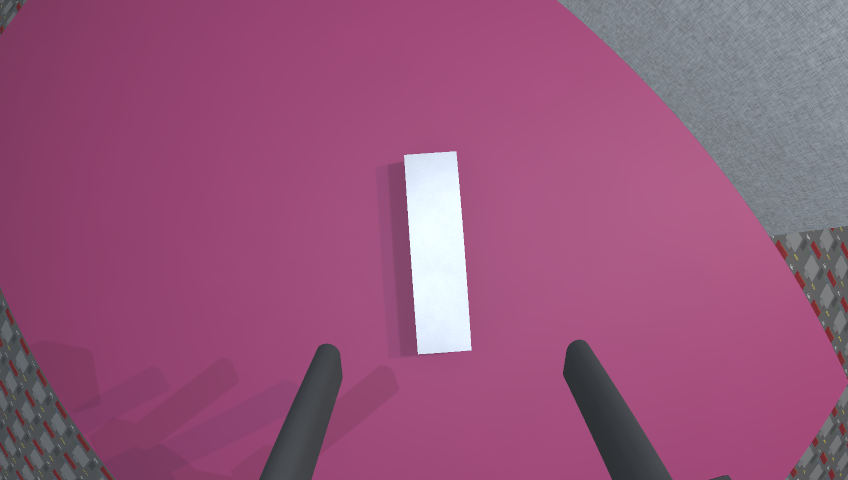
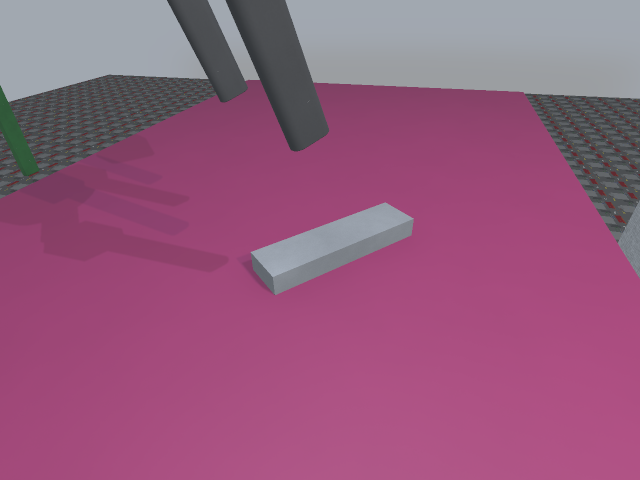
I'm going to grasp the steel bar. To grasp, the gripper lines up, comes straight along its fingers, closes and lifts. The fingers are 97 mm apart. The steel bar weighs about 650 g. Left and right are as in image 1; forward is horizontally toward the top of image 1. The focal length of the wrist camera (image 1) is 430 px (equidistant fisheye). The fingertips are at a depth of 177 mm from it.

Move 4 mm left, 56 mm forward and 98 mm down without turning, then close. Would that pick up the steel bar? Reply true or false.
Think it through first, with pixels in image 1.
Open fingertips: (365, 247) and (513, 246)
Their height above the table: 25 mm
Way in: clear.
Between the pads: nothing. They close 4 mm short of it.
Answer: false

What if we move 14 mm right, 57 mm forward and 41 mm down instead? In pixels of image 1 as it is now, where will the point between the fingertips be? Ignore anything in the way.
(477, 239)
